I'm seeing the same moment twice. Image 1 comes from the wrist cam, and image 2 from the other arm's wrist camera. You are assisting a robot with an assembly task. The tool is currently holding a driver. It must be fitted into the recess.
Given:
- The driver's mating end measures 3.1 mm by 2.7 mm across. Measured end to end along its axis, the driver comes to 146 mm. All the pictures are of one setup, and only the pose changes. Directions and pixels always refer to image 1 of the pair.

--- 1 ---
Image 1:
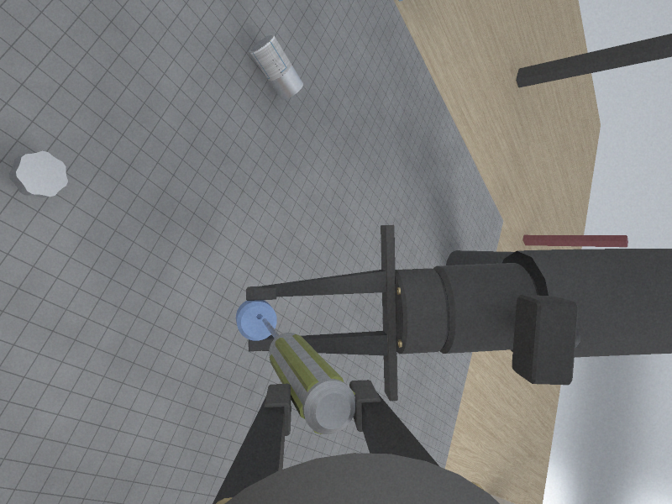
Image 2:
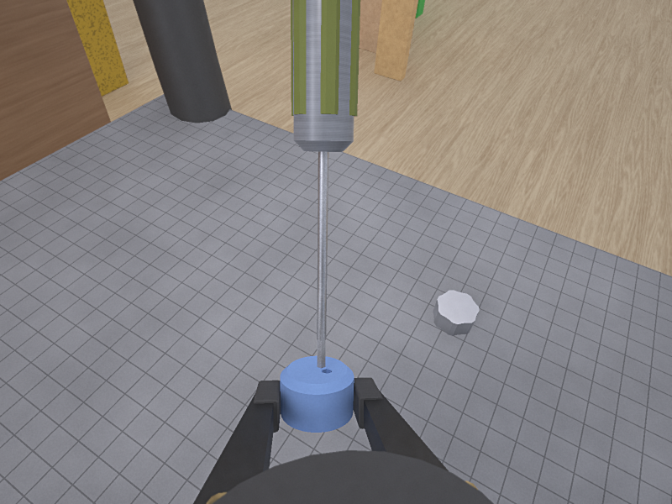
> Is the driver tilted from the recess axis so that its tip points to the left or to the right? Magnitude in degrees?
2° left
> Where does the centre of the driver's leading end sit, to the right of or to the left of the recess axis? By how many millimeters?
3 mm right
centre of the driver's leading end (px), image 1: (264, 320)
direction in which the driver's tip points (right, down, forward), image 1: [-0.30, -0.05, 0.95]

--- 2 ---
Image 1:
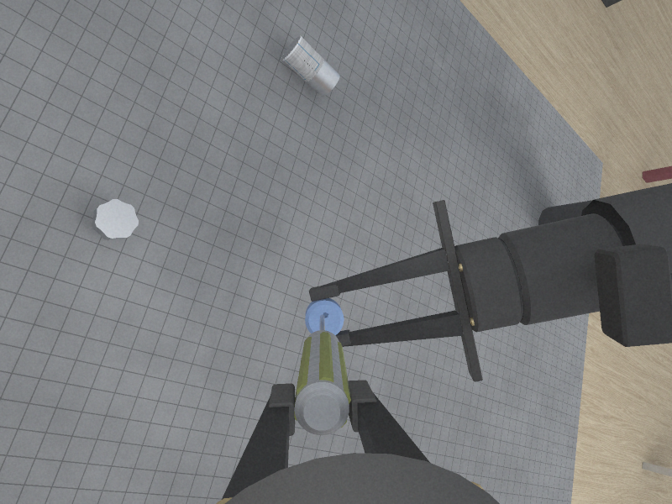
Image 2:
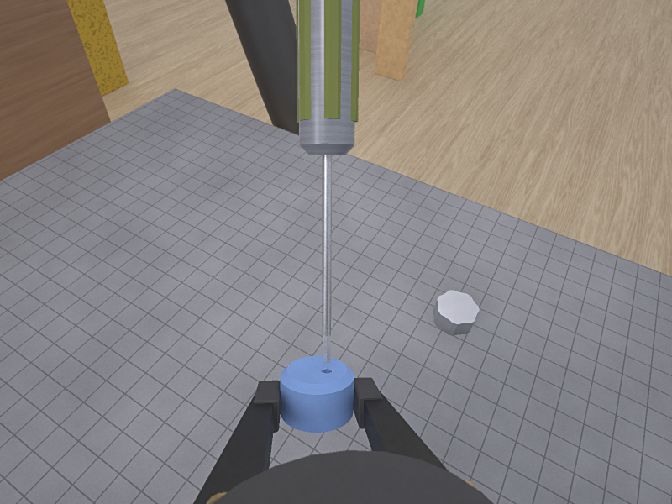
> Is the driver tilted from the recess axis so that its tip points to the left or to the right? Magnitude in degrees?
2° right
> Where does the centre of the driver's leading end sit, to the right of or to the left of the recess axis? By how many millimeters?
2 mm left
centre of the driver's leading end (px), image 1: (322, 316)
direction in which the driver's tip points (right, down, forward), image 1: [-0.02, -0.07, 1.00]

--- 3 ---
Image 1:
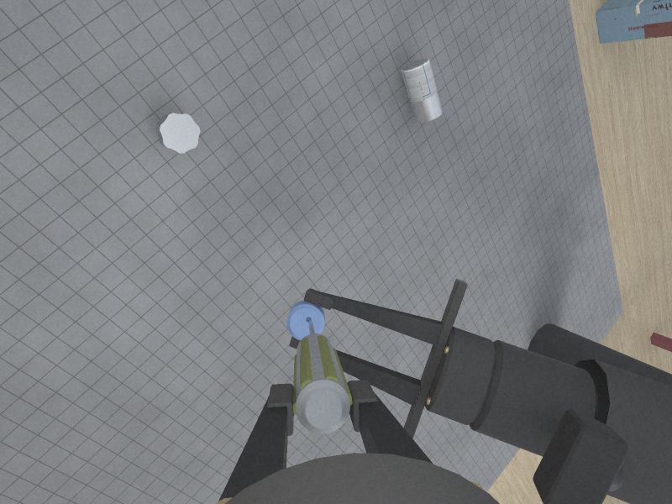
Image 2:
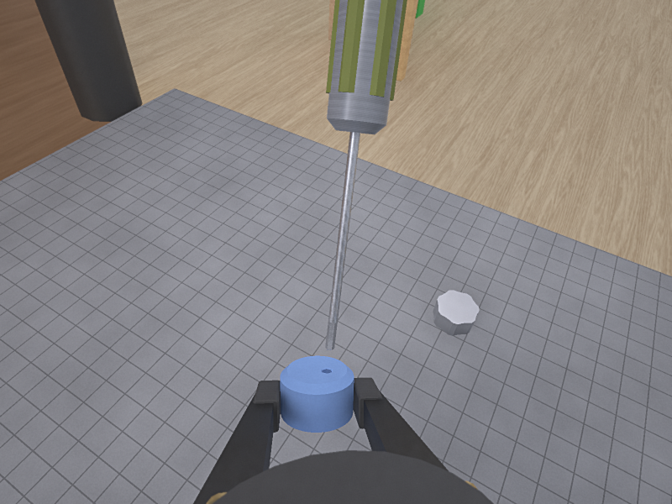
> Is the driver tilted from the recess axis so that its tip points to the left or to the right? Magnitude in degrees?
5° left
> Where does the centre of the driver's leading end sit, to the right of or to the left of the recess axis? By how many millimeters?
2 mm right
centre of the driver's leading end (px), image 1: (310, 322)
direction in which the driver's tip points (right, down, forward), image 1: [-0.08, -0.03, 1.00]

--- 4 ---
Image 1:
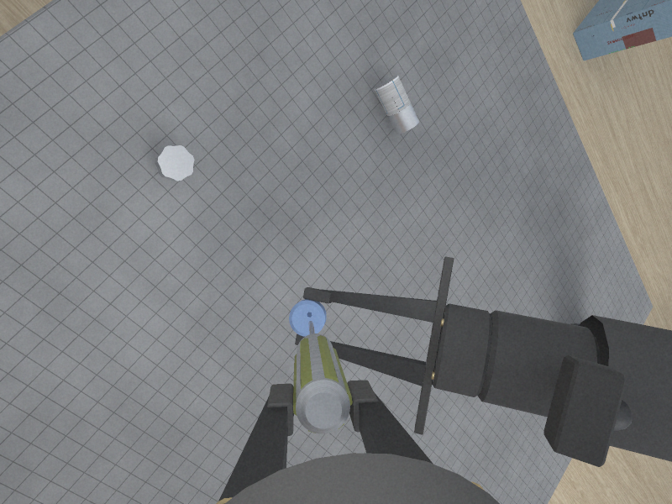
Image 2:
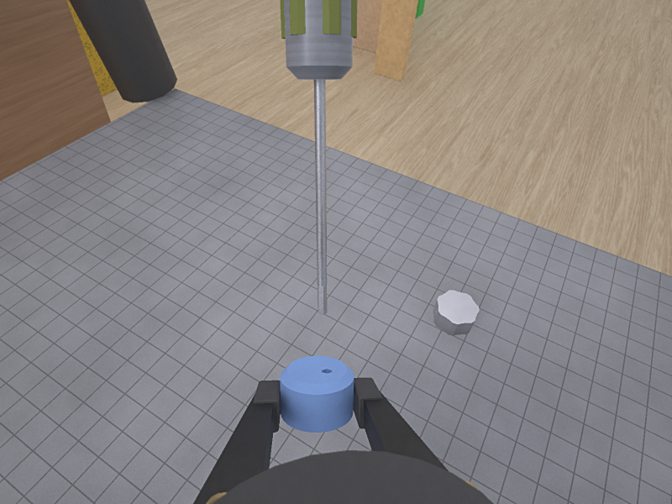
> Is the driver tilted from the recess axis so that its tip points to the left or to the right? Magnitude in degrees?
8° left
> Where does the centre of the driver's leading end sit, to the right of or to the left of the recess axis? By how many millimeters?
4 mm right
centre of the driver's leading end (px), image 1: (310, 322)
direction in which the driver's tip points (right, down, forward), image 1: [-0.08, -0.03, 1.00]

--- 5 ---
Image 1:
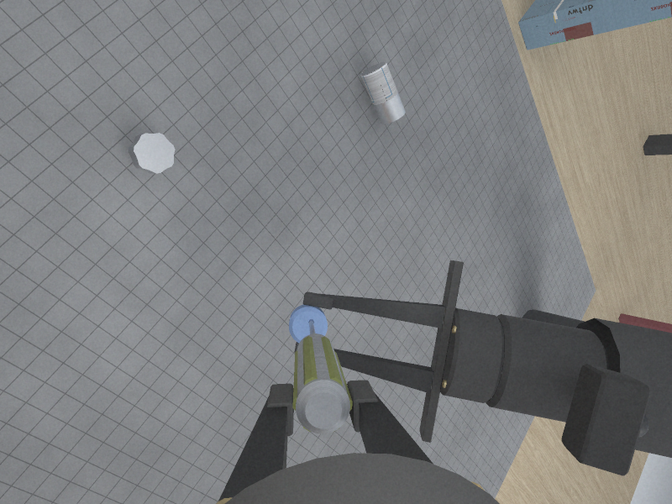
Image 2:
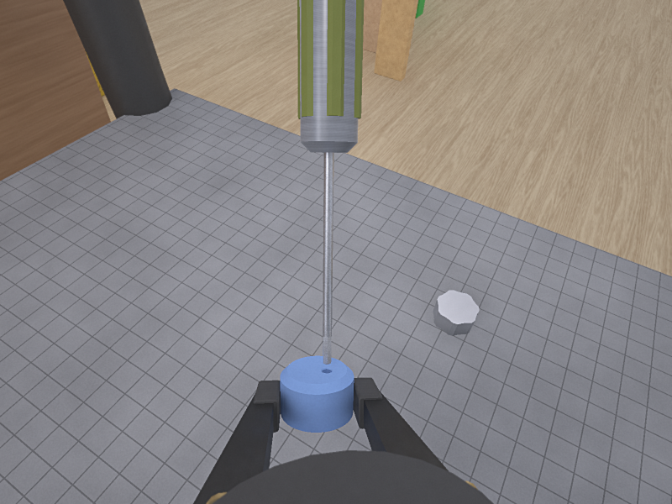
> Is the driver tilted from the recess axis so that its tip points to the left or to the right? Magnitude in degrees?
0°
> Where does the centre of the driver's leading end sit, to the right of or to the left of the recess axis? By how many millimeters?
0 mm
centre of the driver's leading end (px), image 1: (311, 322)
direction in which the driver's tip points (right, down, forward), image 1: [-0.08, -0.03, 1.00]
